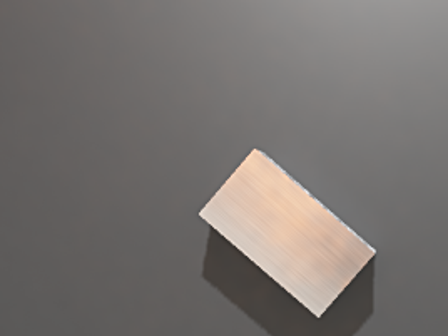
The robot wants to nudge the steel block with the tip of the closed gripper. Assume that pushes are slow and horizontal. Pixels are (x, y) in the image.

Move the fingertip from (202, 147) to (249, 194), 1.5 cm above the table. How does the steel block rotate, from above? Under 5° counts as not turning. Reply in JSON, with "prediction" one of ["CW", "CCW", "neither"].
{"prediction": "neither"}
